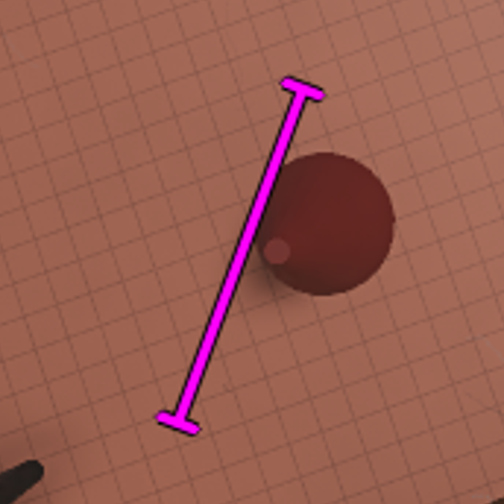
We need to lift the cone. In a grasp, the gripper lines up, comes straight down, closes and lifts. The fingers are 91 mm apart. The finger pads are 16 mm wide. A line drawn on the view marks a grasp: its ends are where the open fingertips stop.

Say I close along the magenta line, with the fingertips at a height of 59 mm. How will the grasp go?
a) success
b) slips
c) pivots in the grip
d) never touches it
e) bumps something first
b
